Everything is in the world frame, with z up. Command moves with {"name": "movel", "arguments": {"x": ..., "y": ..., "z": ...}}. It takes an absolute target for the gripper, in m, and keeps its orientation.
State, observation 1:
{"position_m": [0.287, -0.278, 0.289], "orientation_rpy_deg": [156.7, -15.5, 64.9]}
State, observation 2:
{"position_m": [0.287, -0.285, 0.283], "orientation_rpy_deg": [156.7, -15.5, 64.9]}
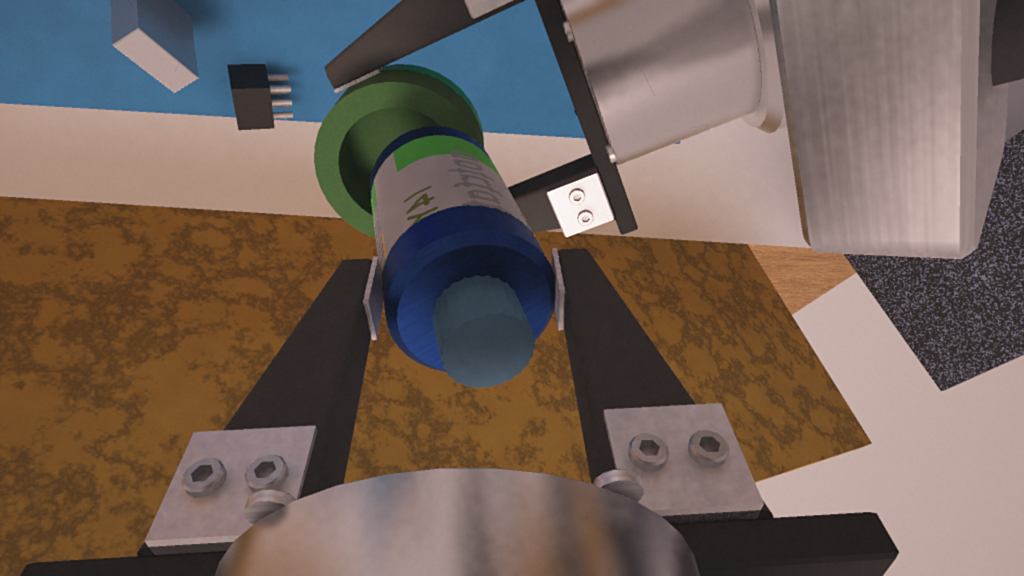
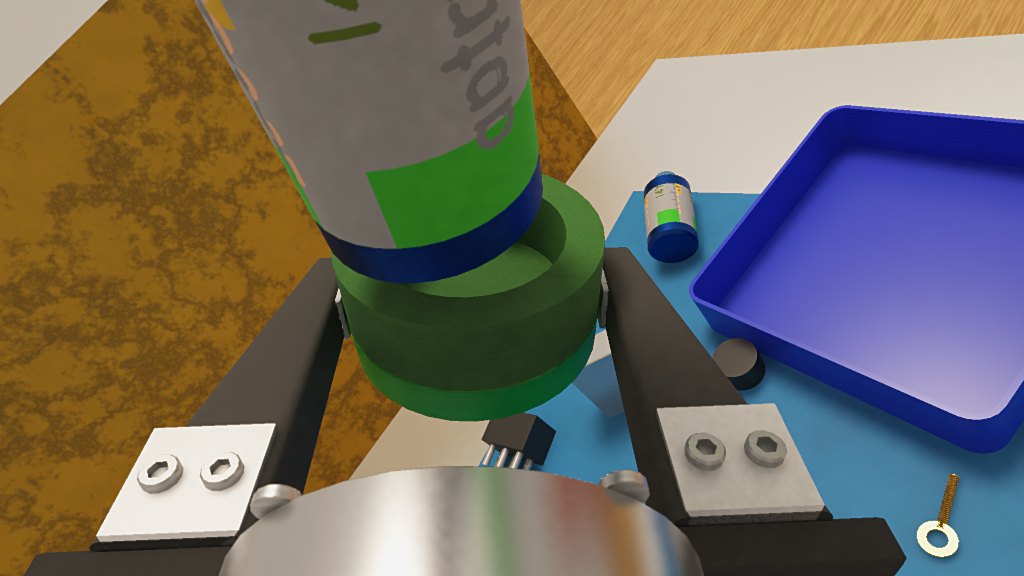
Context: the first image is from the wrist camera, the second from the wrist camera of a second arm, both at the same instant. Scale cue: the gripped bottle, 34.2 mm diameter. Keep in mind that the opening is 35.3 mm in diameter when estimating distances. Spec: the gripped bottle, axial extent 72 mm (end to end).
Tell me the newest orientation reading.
[156.7, -15.5, 64.9]
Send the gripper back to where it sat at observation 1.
{"name": "movel", "arguments": {"x": 0.287, "y": -0.278, "z": 0.289}}
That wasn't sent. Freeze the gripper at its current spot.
{"name": "movel", "arguments": {"x": 0.287, "y": -0.285, "z": 0.283}}
